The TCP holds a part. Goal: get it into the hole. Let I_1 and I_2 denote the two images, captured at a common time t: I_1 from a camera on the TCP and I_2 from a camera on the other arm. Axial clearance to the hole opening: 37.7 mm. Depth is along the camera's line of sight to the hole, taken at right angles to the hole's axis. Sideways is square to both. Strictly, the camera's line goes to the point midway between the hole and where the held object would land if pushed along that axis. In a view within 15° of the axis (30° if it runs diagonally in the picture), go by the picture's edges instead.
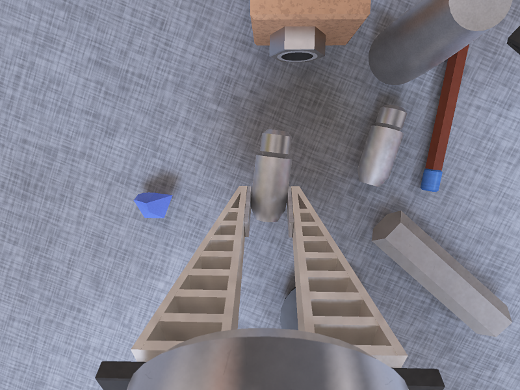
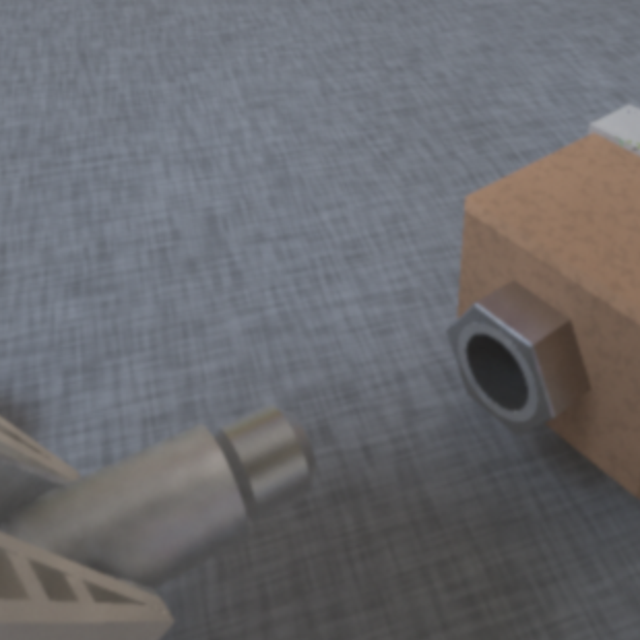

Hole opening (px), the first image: (297, 56)
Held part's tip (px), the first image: (277, 130)
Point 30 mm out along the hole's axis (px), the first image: (295, 116)
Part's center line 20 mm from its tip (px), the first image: (272, 168)
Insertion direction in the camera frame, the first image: [0.00, -0.99, -0.15]
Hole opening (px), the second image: (496, 372)
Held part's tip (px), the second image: (300, 442)
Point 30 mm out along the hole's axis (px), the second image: (371, 457)
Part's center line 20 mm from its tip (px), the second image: (186, 498)
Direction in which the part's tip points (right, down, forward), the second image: [0.82, -0.30, 0.49]
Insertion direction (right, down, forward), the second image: [0.74, -0.37, 0.56]
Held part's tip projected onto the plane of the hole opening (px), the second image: (461, 341)
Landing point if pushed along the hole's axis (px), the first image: (278, 56)

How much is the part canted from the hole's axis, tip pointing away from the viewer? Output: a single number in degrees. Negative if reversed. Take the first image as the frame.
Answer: 1

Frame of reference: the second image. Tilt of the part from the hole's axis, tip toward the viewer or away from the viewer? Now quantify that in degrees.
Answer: 3° toward

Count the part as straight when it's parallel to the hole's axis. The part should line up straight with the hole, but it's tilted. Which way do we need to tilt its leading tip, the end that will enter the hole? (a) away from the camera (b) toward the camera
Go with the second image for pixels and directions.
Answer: a

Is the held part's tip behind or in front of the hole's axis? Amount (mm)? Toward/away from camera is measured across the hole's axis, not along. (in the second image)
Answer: 5 mm behind

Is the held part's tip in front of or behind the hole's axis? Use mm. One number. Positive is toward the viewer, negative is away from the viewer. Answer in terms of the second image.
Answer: -5

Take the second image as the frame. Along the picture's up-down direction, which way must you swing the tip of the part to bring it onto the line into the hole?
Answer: Upward

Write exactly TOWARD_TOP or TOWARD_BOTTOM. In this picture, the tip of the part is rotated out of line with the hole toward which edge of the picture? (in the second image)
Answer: TOWARD_BOTTOM

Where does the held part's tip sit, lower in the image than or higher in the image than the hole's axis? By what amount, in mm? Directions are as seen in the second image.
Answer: 9 mm higher

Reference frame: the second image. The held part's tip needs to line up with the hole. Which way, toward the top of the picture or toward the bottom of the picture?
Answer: Down
